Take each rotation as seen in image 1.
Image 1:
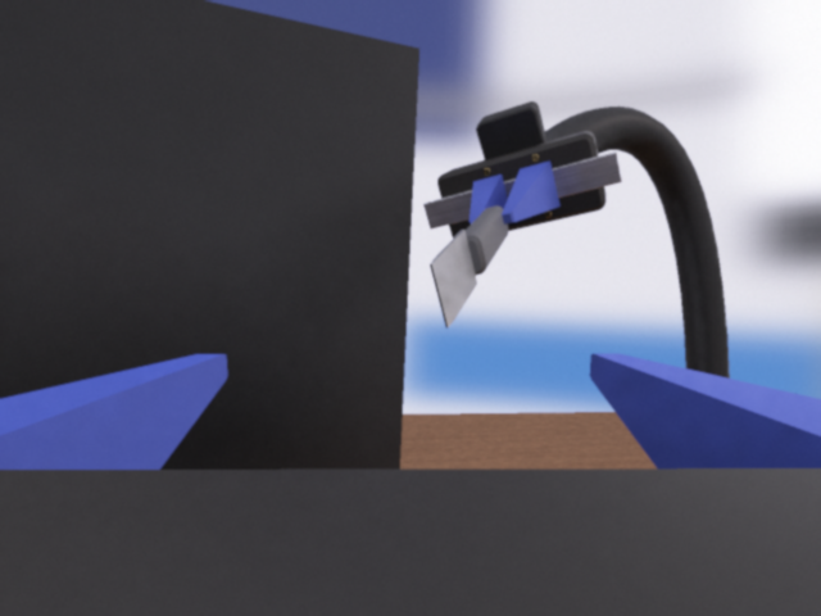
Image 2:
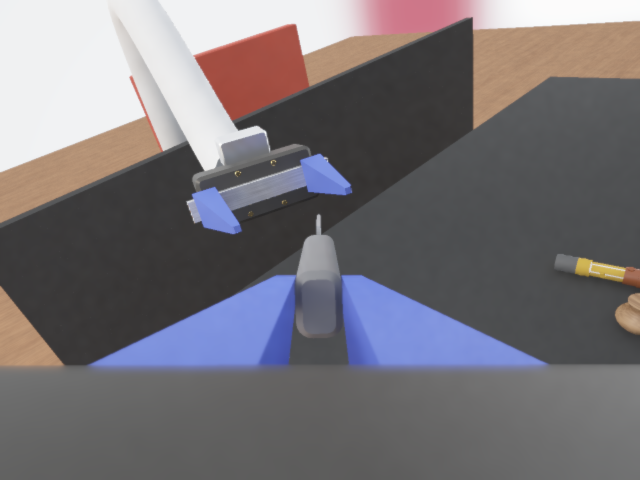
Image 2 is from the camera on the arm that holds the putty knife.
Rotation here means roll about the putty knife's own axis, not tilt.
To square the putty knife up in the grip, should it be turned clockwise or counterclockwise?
counterclockwise
